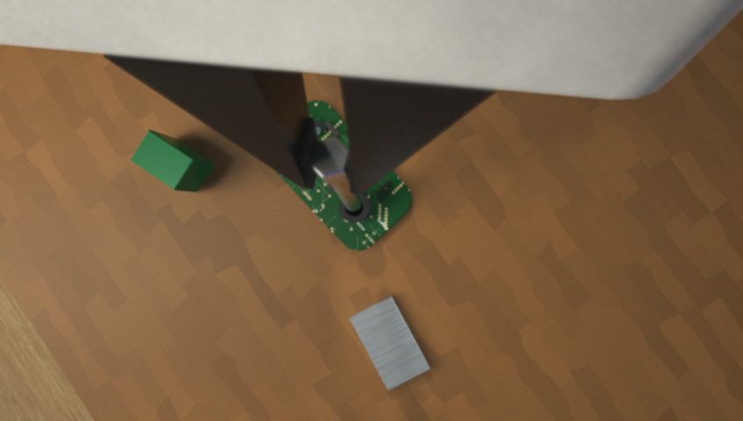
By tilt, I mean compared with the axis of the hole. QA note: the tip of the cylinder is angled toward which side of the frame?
Right
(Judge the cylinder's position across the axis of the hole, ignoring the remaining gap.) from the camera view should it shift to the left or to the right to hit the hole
to the left
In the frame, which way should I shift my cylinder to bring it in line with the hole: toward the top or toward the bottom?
bottom
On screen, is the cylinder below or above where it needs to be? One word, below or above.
above
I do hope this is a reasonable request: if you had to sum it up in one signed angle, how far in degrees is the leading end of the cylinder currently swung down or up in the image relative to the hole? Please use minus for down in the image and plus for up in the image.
-13°
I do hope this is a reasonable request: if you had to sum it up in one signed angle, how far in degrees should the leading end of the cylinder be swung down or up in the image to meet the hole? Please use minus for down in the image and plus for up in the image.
+13°
